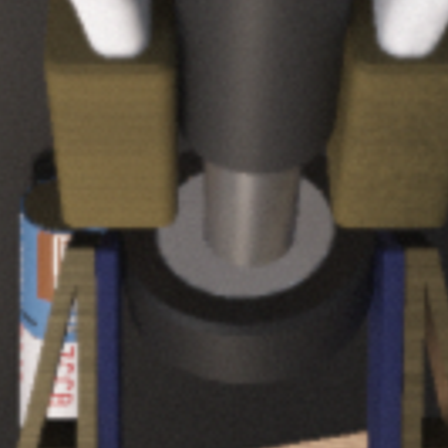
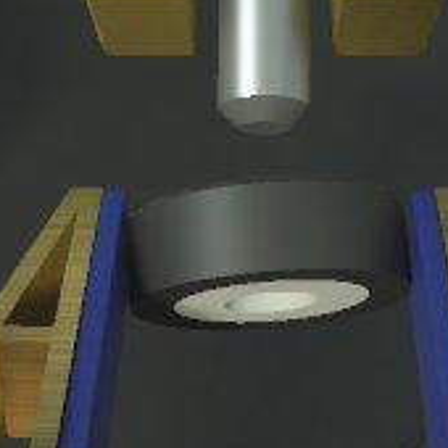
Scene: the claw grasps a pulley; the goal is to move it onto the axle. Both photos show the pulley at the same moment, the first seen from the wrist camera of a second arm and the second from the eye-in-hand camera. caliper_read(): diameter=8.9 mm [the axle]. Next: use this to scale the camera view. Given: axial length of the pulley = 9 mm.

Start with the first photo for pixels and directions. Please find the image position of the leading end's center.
(245, 226)

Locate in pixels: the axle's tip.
(249, 242)

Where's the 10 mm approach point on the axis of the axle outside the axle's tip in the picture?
(245, 300)

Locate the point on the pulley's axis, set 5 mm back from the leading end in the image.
(247, 256)

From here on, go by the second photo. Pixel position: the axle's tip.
(264, 128)

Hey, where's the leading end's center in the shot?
(264, 214)

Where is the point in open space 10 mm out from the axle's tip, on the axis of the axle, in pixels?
(264, 230)

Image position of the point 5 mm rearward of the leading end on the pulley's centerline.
(268, 262)

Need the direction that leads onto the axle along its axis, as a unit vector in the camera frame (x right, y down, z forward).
[0.00, -0.91, 0.42]

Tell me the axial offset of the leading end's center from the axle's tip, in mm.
6.9

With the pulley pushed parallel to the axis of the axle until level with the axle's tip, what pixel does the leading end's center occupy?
(264, 147)

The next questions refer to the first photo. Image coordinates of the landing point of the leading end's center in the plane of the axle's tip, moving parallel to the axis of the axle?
(247, 184)

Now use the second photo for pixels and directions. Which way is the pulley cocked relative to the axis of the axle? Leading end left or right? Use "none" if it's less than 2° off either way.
left

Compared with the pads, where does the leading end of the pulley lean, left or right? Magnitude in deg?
4° left

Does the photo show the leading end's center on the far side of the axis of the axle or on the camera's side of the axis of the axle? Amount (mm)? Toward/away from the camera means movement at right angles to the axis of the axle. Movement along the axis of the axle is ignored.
7.3 mm to the far side

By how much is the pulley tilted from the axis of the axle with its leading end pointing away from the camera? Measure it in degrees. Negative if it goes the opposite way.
4

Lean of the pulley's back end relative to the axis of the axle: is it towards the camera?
yes

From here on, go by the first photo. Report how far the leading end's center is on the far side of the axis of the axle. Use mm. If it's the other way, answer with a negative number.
7.2

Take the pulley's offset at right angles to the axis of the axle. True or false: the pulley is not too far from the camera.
False
